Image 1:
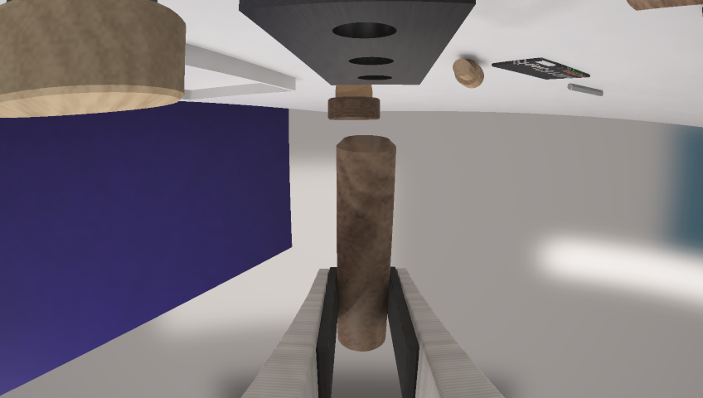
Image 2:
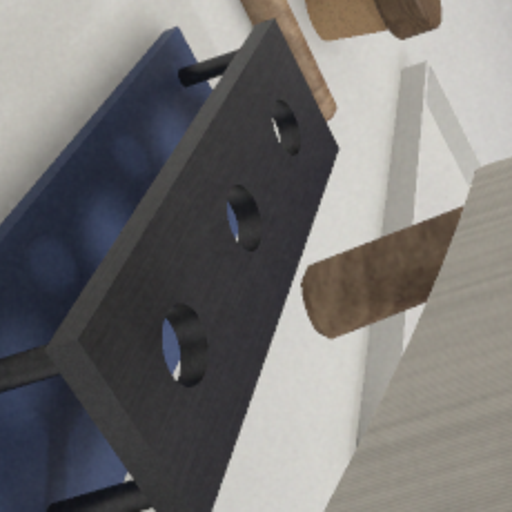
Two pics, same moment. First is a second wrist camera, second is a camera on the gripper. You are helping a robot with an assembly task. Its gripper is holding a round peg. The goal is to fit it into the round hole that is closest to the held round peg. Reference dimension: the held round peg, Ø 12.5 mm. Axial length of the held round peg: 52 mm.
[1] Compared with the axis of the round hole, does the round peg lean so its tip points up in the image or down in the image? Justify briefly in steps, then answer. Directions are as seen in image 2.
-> Tip at (312, 305)
20 mm back along its center line: (427, 260)
If it were straight, that would be at (426, 270)
The difference has a component of 9.1 px up in the image
At about 6.26 px/mm, that's 9.1 / 6.26 = 1.5 mm
Its tail end leans asin(1.5 / 20) = 4° that way, so its tip points down in the image
Final answer: down
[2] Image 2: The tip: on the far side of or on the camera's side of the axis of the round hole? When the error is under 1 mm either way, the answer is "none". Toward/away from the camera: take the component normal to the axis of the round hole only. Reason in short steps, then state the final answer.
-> Image 2: tip at (312, 305), round hole at (185, 344)
Image 1: tip at (366, 139), round hole at (364, 30)
Let g be the gap along the axis, d the offset away from image 2's camera, and s the offset downward in image 2
s ≈ -0.1 mm
In image 2 it looks 19.8 mm out along the axis: 0.86 g + 0.5 d = 19.8
In image 1 it looks 0.3 mm across the axis (right is positive): -0.52 d - 0.86 s = 0.3
Solving: g = 23.3 mm, d = -0.4 mm
Final answer: none
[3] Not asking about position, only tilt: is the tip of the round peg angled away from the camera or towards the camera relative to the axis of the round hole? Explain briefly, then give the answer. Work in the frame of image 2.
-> Tip at (312, 305)
20 mm back along its center line: (427, 260)
If it were straight, that would be at (426, 270)
The difference has a component of 5.9 px away from the camera
At about 1.87 px/mm, that's 5.9 / 1.87 = 3.2 mm
Its tail end leans asin(3.2 / 20) = 9° that way, so its tip points towards the camera
Final answer: towards
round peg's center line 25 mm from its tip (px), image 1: (364, 247)
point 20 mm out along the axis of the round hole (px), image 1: (365, 124)
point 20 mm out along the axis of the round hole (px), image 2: (296, 310)
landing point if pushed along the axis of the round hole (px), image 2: (184, 344)
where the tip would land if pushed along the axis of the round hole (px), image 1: (365, 30)
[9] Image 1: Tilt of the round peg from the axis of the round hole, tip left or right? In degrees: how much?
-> 1° right
